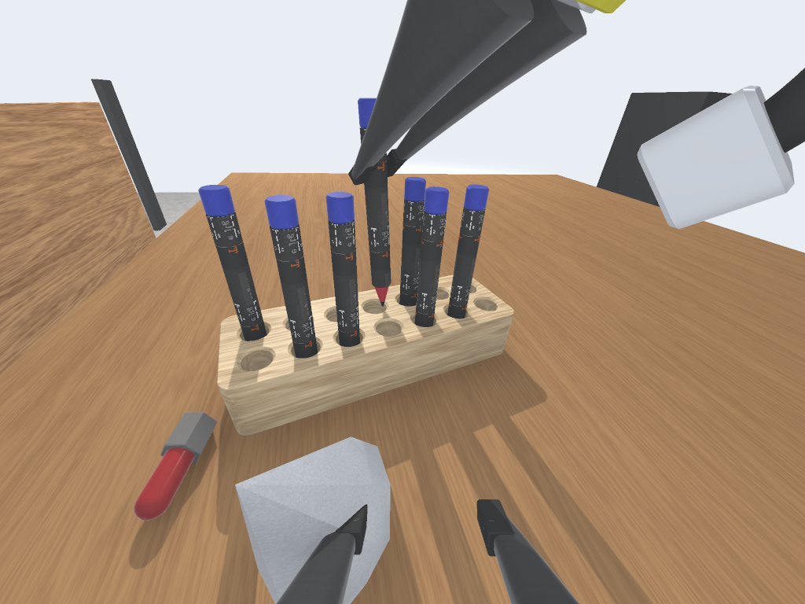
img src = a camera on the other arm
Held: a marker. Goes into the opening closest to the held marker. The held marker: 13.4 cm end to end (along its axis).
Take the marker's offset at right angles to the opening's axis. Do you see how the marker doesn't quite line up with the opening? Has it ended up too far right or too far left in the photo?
It's ended up too far right.
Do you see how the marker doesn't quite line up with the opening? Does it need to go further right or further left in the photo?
It needs to go further left.
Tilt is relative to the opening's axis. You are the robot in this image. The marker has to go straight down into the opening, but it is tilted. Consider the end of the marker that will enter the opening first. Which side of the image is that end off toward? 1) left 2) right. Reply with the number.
2
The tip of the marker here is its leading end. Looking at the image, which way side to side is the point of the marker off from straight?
Right
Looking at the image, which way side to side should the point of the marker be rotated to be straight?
Left
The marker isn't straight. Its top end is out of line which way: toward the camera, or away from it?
toward
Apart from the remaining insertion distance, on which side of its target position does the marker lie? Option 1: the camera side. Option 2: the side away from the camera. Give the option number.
1
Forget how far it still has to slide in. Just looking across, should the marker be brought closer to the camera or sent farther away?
farther away
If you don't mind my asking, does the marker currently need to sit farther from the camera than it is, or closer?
farther
